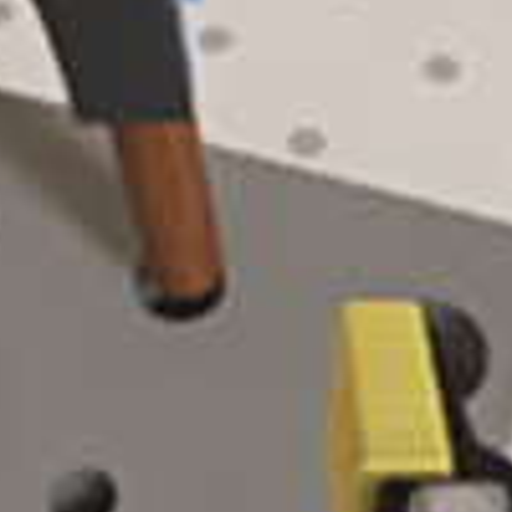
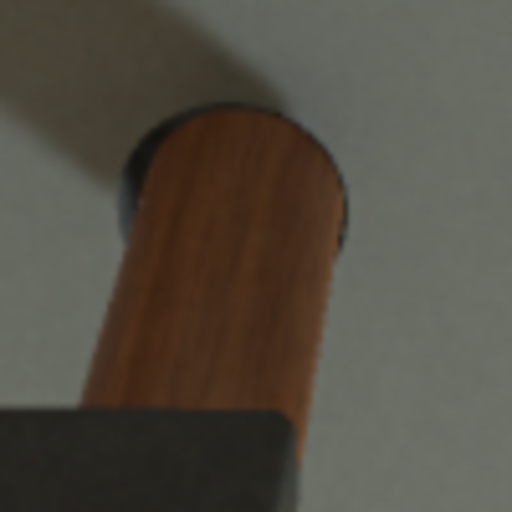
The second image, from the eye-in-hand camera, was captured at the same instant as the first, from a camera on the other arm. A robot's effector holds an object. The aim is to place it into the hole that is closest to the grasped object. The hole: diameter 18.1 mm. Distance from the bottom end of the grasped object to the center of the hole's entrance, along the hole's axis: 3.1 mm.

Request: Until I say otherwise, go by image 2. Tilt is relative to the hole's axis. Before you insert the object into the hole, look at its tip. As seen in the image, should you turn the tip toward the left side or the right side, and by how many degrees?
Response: The left side, 4 degrees
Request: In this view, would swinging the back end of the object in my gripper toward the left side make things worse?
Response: Yes
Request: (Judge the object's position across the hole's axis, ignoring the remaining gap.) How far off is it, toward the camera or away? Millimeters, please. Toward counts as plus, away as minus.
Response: +2.3 mm
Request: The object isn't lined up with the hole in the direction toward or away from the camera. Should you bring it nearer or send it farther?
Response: Farther
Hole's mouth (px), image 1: (179, 283)
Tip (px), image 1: (185, 264)
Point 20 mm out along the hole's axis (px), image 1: (173, 222)
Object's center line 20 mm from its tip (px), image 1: (171, 202)
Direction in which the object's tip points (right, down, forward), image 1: [0.12, 0.54, 0.84]
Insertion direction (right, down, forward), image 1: [0.04, 0.54, 0.84]
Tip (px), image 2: (244, 201)
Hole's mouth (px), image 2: (232, 210)
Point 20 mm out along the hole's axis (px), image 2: (225, 331)
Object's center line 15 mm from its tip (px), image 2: (223, 291)
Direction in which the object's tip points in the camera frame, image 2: [-0.01, -0.59, 0.81]
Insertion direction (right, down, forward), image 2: [-0.08, -0.58, 0.81]
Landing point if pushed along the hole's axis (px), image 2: (245, 184)
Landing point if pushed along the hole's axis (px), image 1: (186, 273)
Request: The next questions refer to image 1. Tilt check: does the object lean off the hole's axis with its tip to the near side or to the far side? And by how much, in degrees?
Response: 1 deg to the near side
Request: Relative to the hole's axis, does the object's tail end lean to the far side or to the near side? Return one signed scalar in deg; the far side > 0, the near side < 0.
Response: 1
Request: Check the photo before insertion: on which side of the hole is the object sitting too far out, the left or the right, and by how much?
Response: The right, 1.4 mm
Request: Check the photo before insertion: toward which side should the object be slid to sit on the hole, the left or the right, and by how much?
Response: The left, 1.4 mm
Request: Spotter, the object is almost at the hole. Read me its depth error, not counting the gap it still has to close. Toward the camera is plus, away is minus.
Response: -2.0 mm
